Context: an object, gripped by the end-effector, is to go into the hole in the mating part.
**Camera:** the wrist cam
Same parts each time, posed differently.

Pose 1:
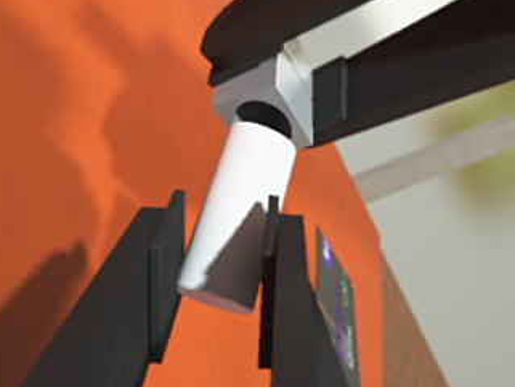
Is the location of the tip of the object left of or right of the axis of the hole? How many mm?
0.0 mm

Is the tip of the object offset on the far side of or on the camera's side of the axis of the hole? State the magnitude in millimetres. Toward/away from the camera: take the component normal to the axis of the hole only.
0.1 mm to the camera's side

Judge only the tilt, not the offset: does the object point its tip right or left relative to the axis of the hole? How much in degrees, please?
10.7° right

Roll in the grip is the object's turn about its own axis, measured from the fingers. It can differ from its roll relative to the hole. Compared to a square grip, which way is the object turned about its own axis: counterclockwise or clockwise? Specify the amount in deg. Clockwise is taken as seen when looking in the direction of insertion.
27.8° clockwise

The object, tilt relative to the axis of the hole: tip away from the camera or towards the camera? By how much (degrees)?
16.6° towards

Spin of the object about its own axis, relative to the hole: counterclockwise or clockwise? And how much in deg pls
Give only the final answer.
33.4° counterclockwise

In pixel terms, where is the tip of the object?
(262, 138)

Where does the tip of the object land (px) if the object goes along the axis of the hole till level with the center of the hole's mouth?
(263, 125)

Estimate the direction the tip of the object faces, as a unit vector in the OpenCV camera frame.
[0.24, -0.81, 0.54]

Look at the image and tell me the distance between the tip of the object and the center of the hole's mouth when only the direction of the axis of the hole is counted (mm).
4.2

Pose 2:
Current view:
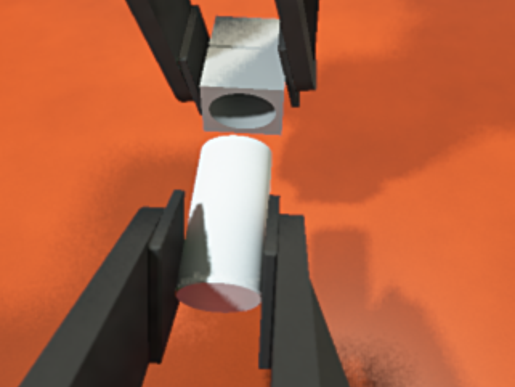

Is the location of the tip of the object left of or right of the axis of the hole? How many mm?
0.0 mm

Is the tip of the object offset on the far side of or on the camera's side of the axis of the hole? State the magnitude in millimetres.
0.2 mm to the far side

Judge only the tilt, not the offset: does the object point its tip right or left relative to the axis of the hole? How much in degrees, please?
0.2° left

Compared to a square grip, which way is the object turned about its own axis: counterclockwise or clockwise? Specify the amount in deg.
0.0°

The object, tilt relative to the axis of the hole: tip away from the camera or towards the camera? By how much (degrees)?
0.0°

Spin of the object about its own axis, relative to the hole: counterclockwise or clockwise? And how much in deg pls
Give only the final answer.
0.0°

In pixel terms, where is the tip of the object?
(237, 152)

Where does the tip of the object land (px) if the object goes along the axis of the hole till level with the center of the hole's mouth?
(242, 112)

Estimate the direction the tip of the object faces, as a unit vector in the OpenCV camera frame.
[0.02, -0.65, 0.76]

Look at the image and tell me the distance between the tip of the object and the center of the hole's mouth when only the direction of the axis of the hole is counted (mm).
14.2
